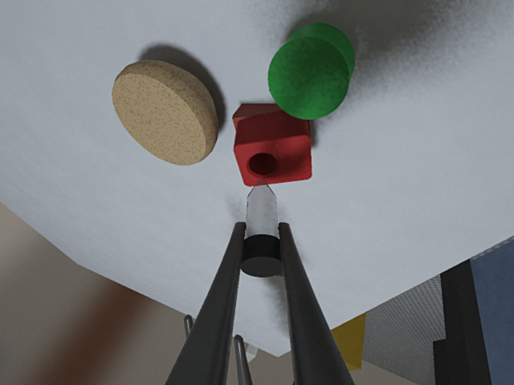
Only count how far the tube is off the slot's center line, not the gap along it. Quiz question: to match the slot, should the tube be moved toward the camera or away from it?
Toward it
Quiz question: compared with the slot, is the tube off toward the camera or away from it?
Away from it
